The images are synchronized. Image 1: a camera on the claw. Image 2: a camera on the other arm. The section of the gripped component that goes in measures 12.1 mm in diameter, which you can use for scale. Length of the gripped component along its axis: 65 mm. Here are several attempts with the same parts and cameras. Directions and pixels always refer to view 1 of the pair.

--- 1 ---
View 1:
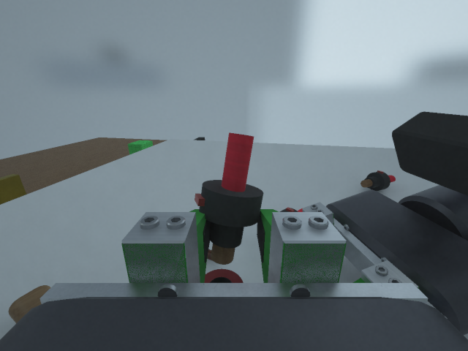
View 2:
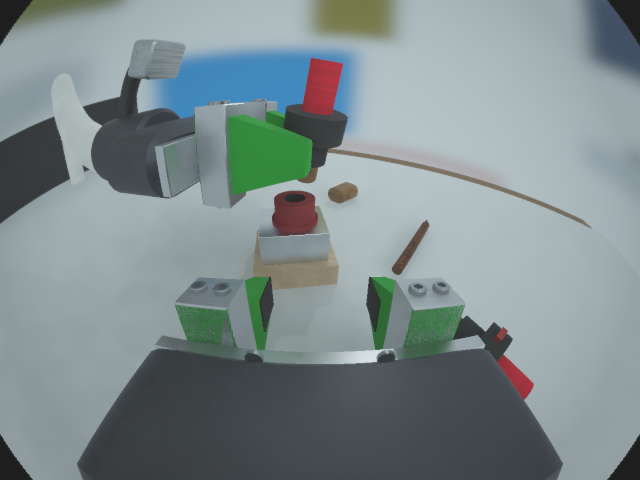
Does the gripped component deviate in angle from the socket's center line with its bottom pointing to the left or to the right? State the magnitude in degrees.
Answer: 9° left

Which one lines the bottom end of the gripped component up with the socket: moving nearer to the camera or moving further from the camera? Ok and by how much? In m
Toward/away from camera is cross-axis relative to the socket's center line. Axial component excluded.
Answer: 0.007 m nearer

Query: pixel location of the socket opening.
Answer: [220, 287]

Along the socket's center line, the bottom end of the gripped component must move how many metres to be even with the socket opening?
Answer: 0.013 m

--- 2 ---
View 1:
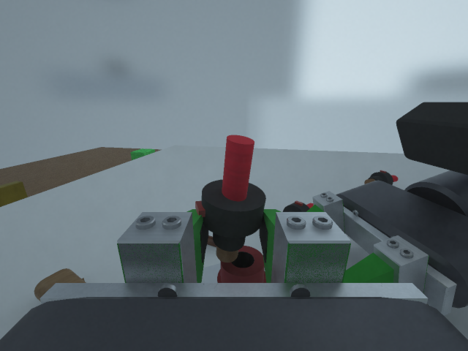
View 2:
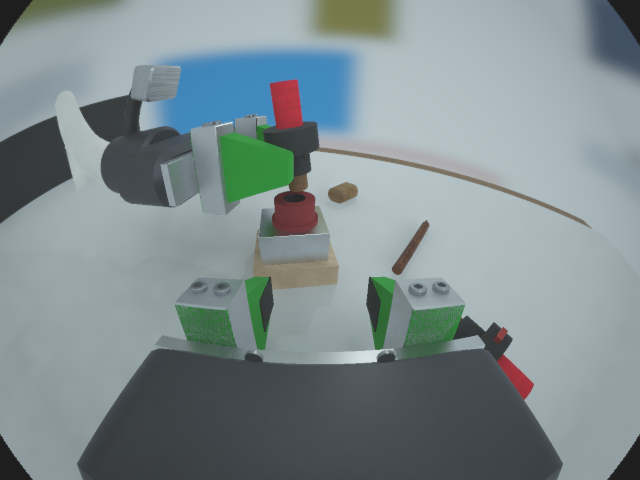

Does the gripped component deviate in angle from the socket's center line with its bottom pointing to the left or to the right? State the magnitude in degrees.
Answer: 6° left

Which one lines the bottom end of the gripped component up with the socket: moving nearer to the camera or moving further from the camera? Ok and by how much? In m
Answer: 0.000 m

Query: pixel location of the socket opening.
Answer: [242, 259]

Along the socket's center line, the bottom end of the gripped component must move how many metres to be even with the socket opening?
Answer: 0.003 m

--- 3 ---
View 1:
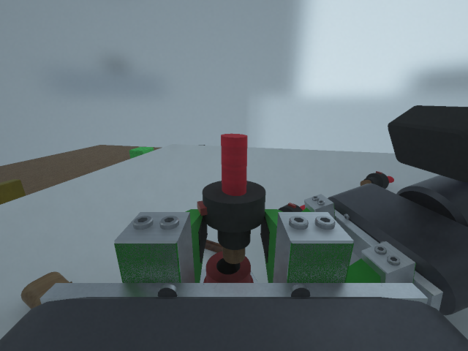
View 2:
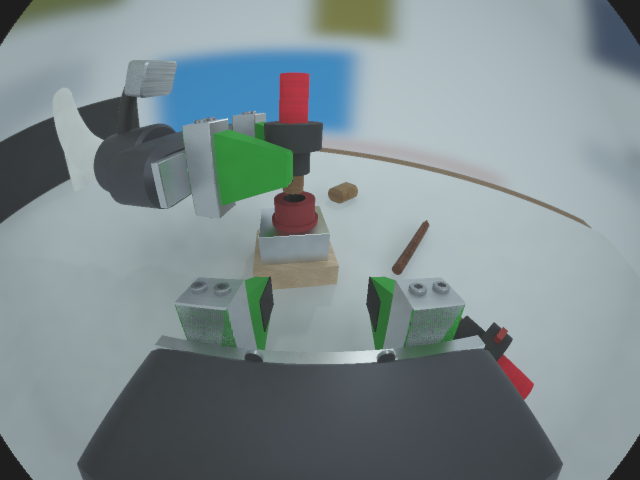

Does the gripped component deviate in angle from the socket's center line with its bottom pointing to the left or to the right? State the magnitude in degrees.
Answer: 0°

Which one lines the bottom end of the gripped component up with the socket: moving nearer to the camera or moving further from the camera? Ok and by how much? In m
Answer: 0.000 m

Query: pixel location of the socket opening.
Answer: [228, 265]

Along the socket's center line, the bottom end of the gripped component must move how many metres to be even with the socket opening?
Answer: 0.006 m
